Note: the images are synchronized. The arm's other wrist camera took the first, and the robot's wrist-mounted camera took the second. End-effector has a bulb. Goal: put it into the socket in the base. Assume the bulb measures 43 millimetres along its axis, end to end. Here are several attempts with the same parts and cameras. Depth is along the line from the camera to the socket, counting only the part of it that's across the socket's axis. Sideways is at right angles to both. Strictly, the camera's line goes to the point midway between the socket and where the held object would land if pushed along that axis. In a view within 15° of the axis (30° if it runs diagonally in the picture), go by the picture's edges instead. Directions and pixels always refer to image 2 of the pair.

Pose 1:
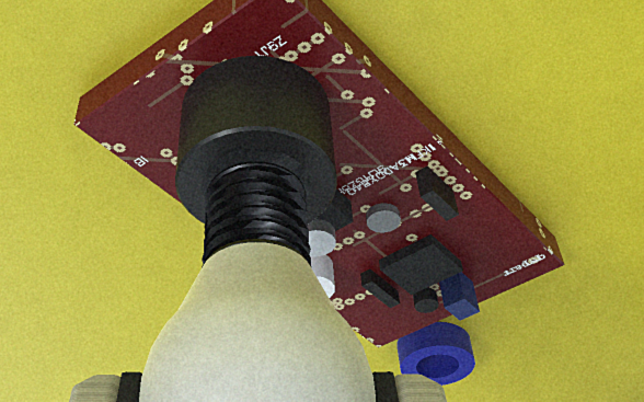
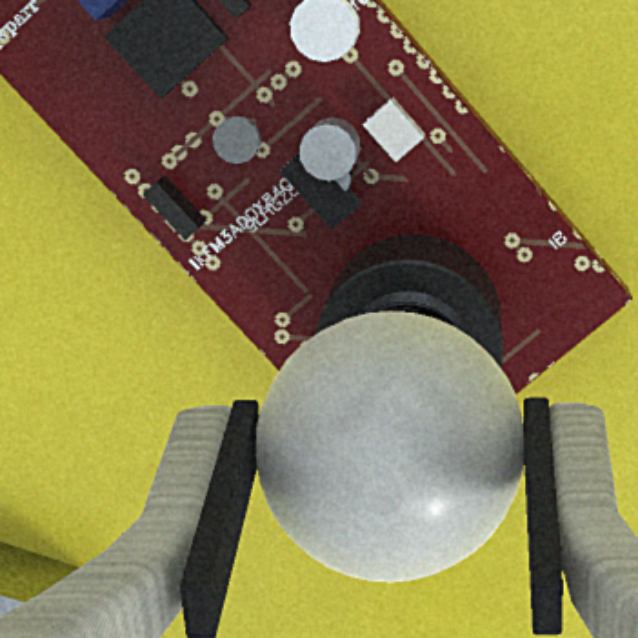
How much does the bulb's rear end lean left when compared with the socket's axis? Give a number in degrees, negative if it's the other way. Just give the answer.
0
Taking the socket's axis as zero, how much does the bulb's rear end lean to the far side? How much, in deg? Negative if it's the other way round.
0
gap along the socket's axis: 1.3 mm

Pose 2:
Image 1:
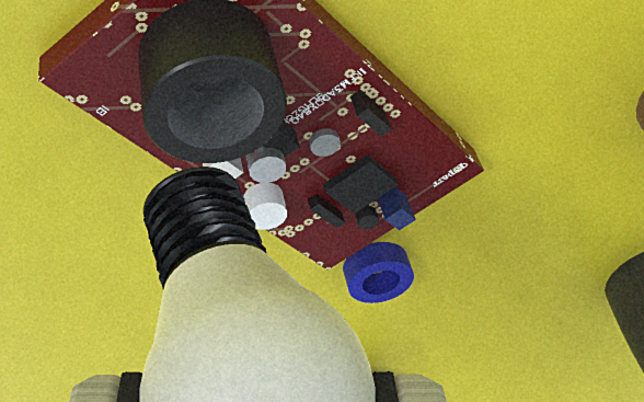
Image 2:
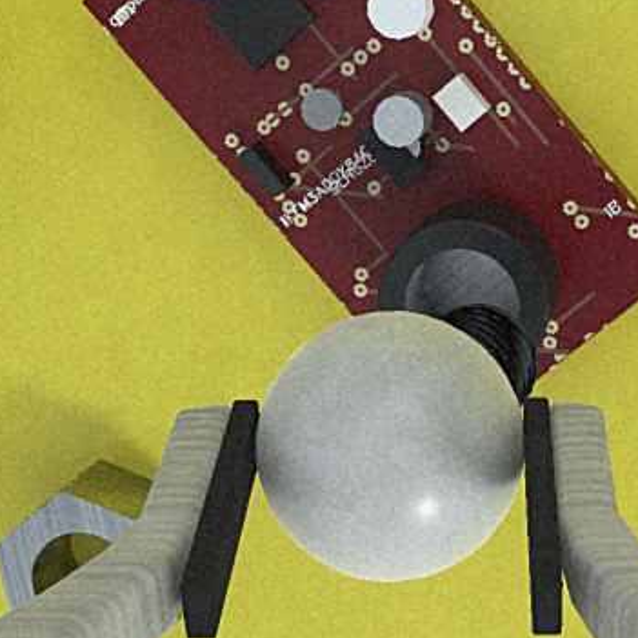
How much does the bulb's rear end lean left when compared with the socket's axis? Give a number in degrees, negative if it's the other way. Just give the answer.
7
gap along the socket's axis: 18.3 mm

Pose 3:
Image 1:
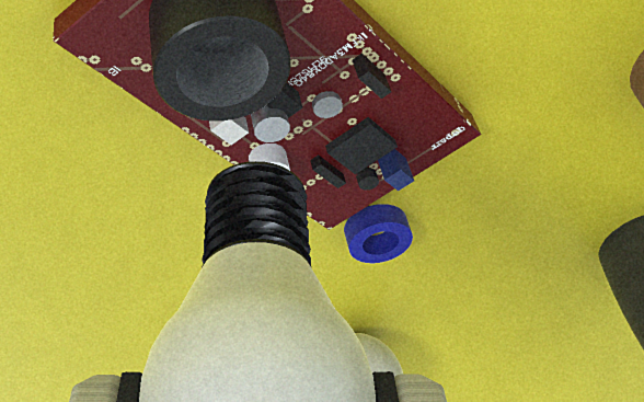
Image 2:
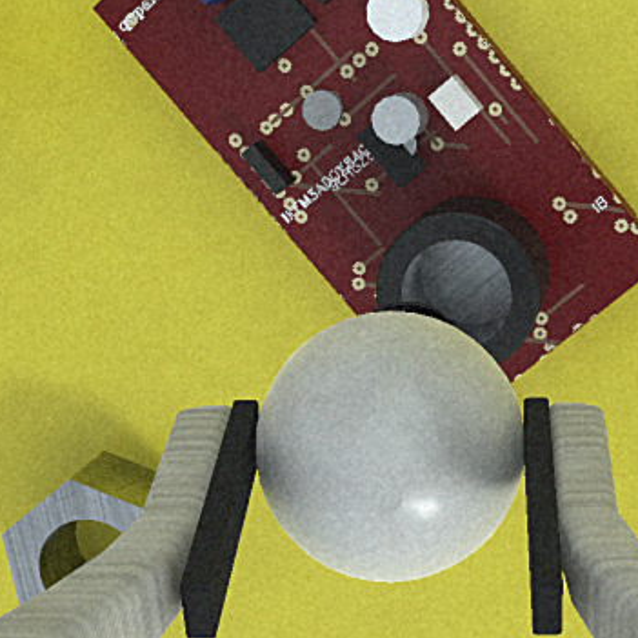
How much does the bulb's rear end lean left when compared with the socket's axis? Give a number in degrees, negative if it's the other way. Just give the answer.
-8
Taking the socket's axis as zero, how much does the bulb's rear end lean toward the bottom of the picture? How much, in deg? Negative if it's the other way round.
1
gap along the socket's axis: 27.0 mm
